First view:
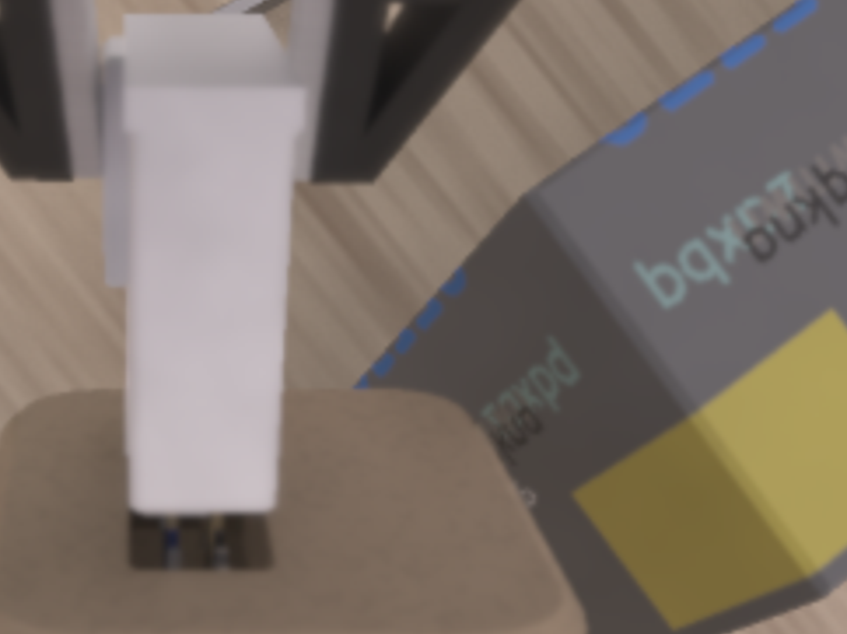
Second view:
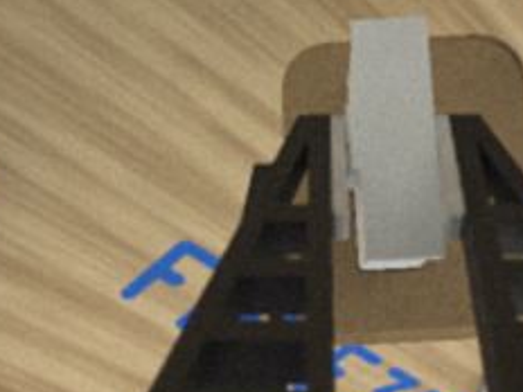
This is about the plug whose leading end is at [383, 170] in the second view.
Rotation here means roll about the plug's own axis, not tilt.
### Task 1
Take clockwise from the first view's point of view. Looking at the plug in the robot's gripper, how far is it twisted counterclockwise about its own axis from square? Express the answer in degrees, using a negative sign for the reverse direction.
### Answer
3
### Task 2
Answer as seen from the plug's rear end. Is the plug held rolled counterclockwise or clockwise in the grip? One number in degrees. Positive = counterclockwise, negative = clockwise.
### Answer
3
